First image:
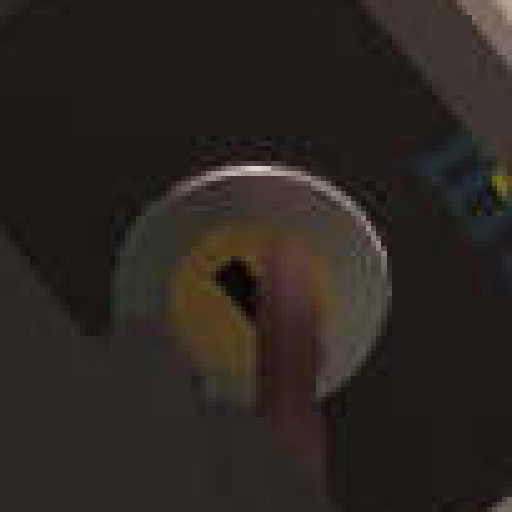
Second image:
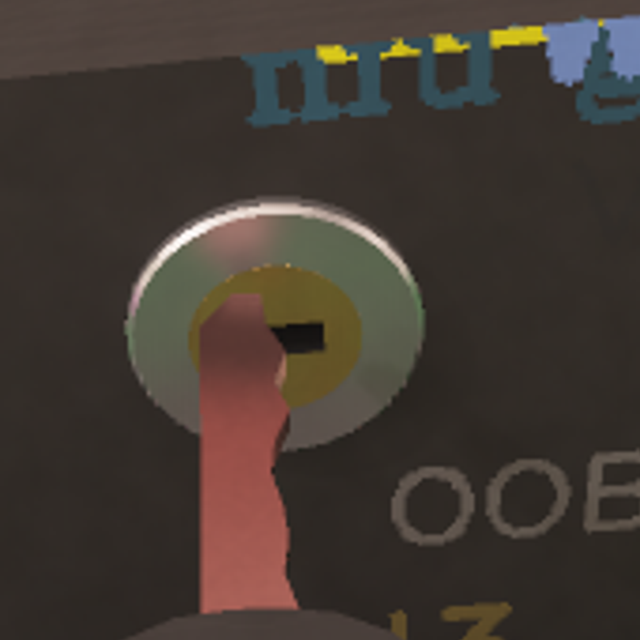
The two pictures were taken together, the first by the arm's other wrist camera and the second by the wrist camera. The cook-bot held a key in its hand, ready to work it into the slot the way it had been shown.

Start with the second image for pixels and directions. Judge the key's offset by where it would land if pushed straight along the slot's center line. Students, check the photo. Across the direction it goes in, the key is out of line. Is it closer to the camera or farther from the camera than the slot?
Closer
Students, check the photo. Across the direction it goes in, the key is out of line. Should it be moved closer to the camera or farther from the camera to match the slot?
Farther
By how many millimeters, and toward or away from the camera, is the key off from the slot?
4.8 mm toward the camera.
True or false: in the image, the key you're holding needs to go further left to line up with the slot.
False
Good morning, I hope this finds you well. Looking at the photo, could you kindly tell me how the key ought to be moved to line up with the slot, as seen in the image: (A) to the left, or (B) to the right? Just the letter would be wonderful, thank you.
B
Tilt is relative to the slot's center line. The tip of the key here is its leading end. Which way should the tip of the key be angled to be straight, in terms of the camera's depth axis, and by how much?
Away from the camera, 6°
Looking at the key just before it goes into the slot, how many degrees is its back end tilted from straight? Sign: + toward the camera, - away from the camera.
-6°
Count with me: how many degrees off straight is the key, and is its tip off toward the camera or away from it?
6 degrees, toward the camera.
